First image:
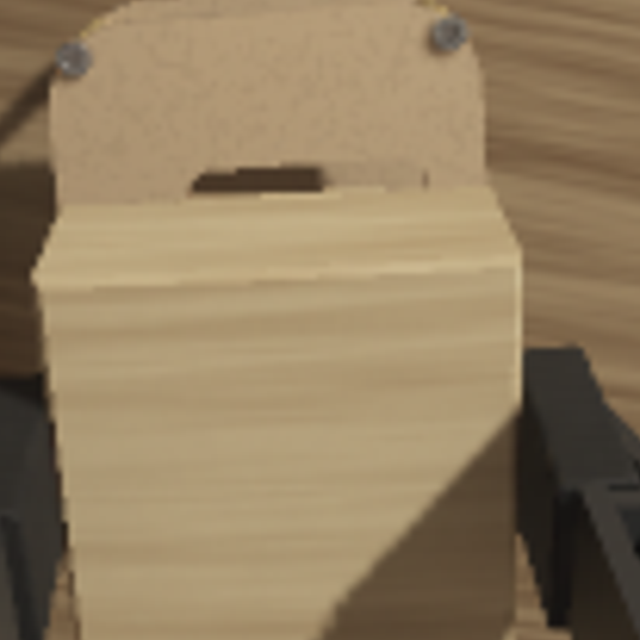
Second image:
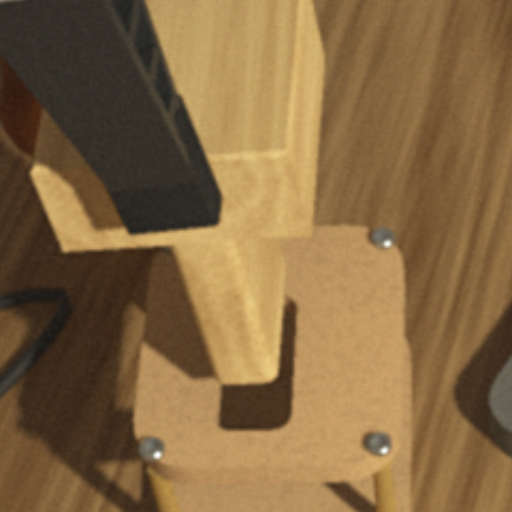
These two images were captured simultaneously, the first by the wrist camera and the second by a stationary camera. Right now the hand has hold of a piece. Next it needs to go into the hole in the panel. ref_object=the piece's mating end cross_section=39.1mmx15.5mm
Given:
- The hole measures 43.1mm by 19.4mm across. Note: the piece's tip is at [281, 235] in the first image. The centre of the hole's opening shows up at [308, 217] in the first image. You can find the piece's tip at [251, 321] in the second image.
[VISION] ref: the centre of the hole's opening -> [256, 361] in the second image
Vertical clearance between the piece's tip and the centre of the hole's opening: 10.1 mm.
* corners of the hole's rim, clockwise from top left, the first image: [184, 172], [425, 155], [430, 259], [193, 276]
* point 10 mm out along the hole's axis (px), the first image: [310, 231]
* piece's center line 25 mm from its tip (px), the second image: [231, 256]
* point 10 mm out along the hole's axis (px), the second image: [251, 337]
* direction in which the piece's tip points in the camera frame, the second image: [0.10, 0.58, 0.81]
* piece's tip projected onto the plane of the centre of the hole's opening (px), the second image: [256, 345]
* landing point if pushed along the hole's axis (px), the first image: [281, 220]
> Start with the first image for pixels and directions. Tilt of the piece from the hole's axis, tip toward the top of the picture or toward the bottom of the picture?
up
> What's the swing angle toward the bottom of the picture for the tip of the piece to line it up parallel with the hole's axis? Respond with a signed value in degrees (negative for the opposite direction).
4.7
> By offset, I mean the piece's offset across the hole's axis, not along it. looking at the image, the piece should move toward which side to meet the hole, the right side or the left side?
the right side
